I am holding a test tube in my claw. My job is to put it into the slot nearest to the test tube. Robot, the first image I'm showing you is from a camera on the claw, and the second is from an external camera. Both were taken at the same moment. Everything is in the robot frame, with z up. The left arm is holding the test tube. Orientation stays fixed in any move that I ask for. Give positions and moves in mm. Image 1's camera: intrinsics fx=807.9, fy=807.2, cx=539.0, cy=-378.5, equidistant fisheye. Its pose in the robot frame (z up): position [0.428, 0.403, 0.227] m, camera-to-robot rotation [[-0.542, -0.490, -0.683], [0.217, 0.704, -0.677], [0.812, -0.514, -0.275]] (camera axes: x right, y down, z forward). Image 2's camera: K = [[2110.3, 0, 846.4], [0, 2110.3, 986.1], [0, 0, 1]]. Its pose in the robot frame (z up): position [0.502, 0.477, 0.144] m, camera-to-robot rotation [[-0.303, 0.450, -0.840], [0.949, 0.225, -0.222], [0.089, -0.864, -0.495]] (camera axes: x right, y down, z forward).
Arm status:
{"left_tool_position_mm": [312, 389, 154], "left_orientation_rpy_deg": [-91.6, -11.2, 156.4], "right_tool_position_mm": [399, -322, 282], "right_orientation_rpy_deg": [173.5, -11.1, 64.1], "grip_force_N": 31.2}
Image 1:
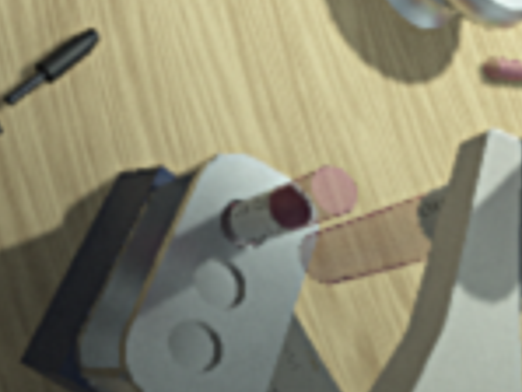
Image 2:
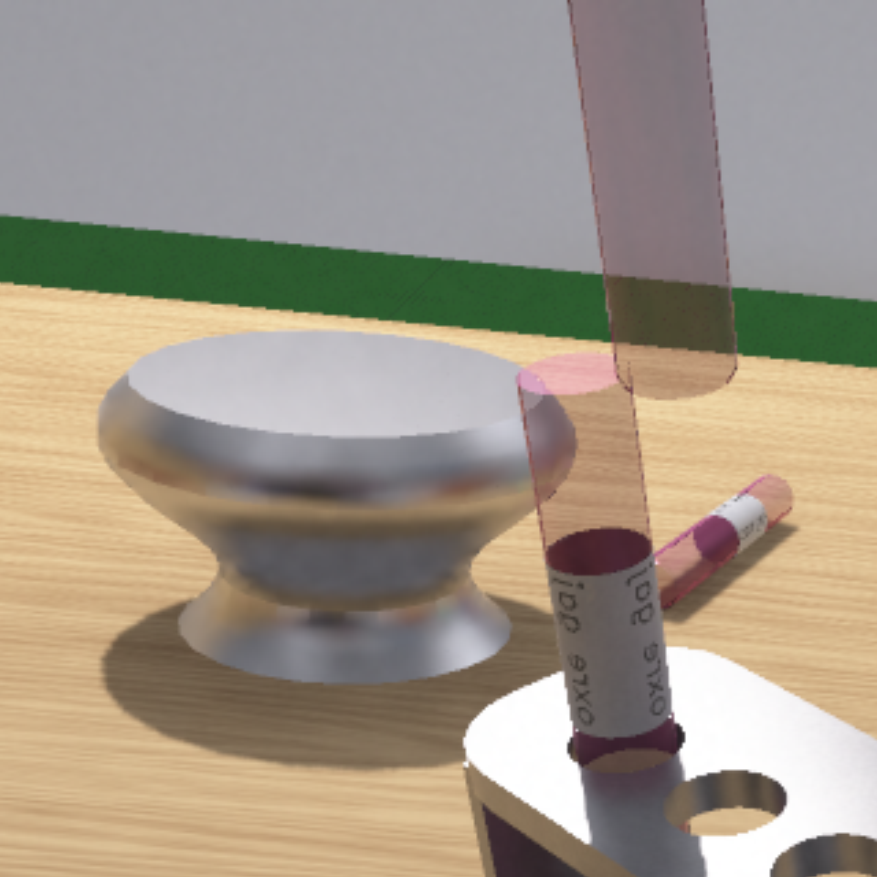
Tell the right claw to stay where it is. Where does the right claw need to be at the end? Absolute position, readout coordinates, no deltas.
[399, -322, 282]

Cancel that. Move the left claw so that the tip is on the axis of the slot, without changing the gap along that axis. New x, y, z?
[312, 389, 154]
